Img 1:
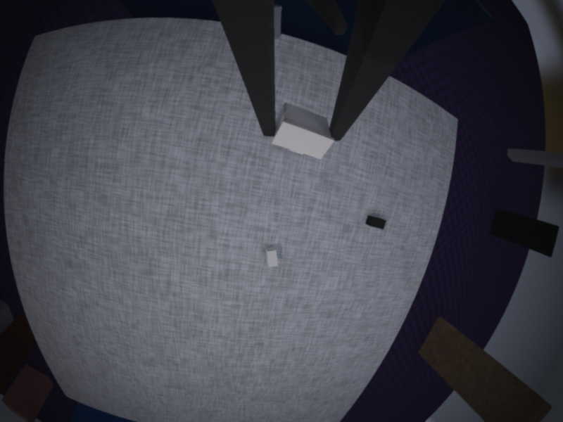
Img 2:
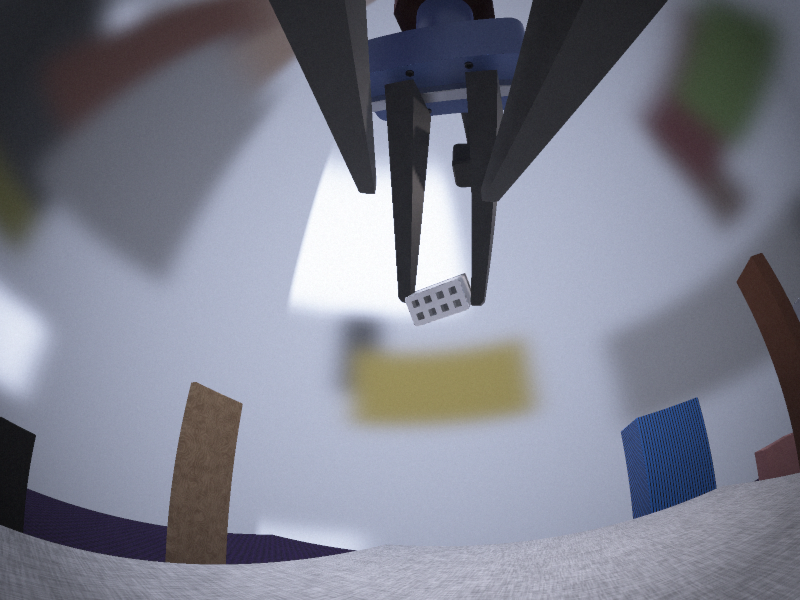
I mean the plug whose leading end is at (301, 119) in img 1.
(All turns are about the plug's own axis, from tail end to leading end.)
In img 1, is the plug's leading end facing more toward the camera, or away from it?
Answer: away

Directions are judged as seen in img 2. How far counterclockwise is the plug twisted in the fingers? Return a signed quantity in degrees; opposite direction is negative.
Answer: 20.8

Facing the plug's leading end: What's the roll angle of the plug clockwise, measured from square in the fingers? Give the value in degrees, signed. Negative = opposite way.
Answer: -20.8
